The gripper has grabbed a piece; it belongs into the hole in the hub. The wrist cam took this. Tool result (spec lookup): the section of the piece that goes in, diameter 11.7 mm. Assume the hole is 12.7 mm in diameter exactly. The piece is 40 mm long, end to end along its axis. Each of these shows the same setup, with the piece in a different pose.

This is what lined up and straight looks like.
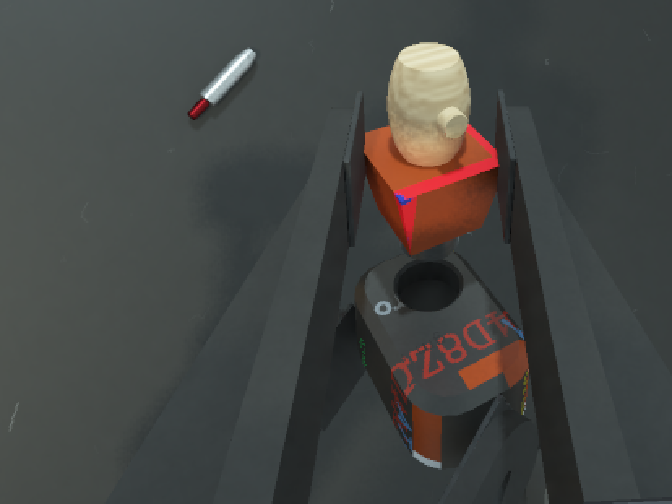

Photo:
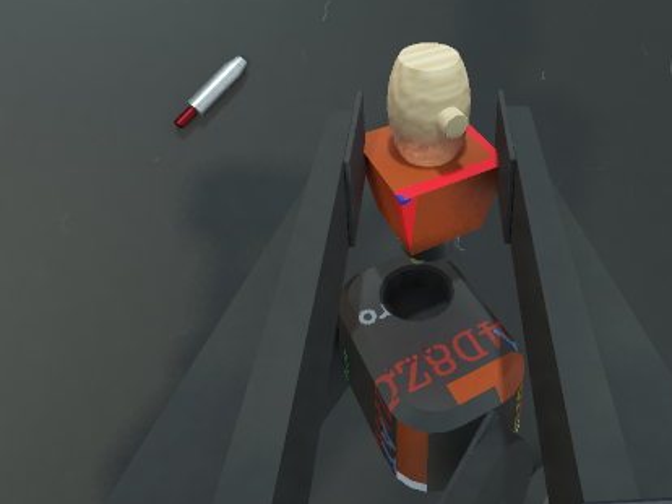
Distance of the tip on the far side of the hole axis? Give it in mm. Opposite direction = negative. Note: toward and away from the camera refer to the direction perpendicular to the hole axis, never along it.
6.0
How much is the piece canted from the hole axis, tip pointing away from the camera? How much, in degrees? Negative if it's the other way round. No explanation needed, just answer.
1.7
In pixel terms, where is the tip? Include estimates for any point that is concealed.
[428, 239]
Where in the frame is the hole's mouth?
[416, 291]

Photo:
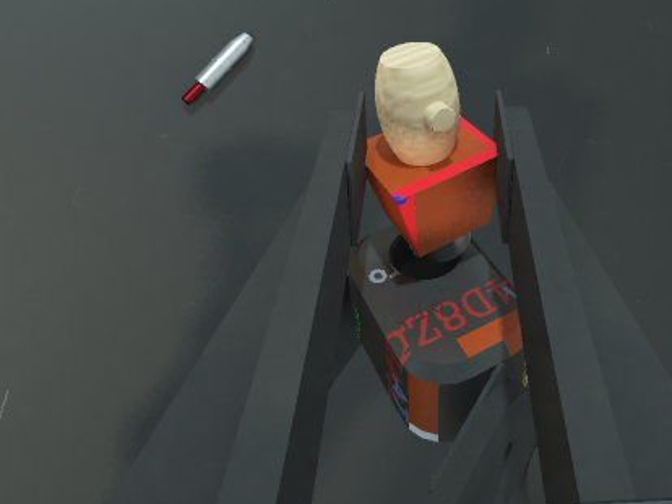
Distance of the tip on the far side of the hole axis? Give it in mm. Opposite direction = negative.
0.7
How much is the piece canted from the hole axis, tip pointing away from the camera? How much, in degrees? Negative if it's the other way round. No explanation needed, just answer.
-2.3
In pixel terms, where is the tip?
[440, 241]
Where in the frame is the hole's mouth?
[425, 251]

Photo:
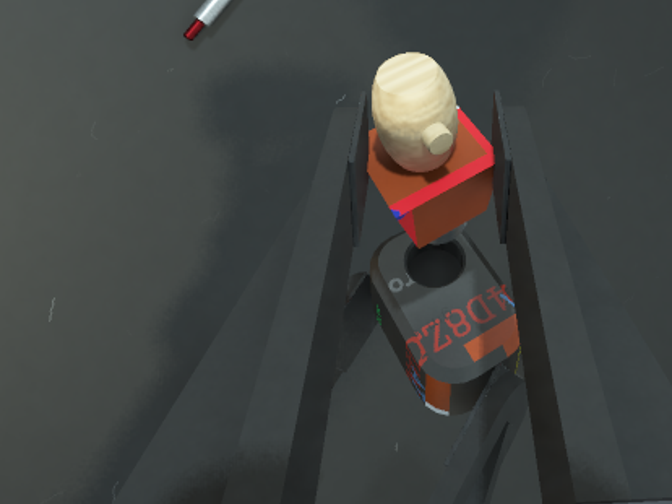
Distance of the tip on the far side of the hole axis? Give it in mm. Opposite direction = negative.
-4.9
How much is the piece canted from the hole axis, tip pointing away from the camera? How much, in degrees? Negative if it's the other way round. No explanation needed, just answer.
1.3
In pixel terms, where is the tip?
[439, 219]
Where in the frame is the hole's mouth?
[435, 259]

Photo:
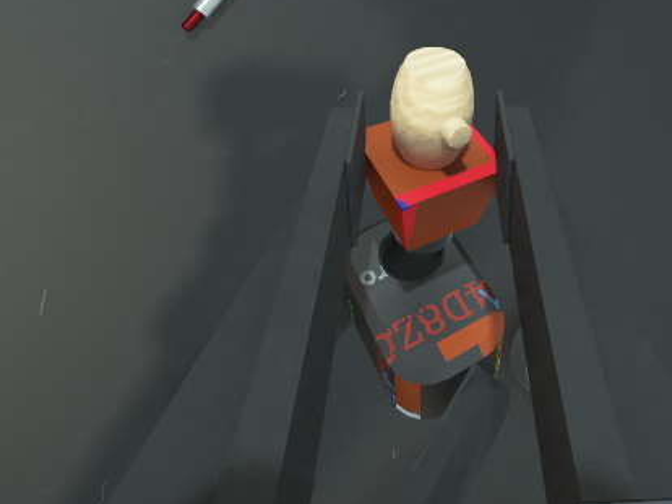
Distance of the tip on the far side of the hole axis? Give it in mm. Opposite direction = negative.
-3.6
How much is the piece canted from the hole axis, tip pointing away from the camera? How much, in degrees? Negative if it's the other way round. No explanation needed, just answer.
-4.8
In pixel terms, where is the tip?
[423, 230]
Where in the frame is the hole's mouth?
[411, 251]

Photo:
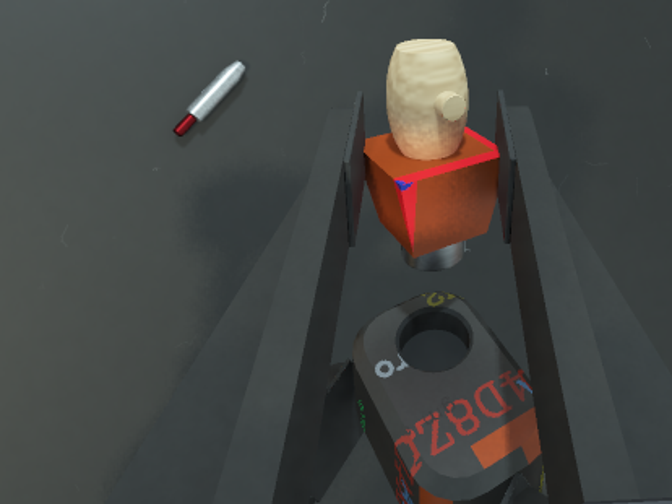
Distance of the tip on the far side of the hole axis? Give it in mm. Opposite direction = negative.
8.9
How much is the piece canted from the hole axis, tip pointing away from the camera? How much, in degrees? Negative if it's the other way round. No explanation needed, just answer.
-11.6
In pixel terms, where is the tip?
[433, 253]
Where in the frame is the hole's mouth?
[434, 337]

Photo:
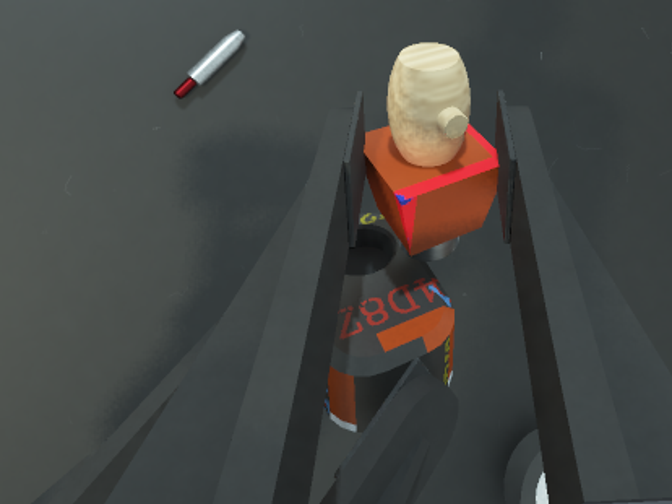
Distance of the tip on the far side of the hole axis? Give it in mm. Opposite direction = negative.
-3.5
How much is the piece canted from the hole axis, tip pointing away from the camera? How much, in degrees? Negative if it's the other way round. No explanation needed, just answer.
0.0
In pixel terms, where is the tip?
[428, 239]
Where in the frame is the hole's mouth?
[361, 248]

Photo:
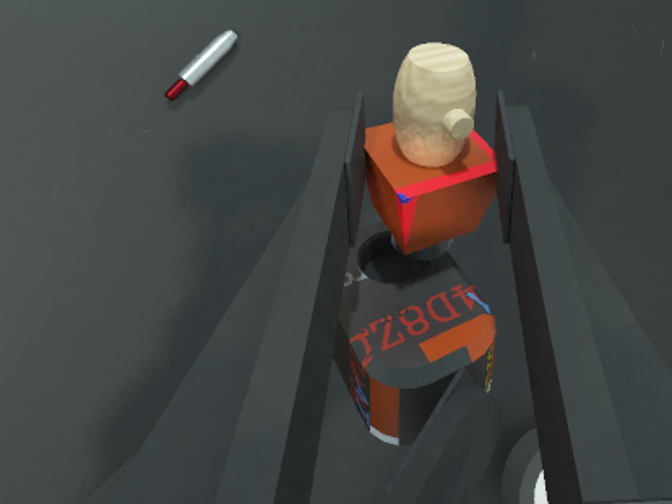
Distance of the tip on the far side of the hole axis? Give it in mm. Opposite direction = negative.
0.8
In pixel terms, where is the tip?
[421, 239]
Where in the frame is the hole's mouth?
[393, 255]
